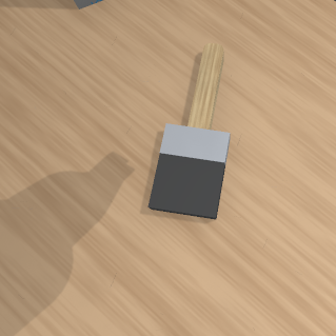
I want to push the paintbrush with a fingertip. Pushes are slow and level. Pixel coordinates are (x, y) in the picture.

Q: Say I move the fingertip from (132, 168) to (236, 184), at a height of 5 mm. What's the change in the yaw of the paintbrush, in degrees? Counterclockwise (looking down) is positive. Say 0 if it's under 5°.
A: 47
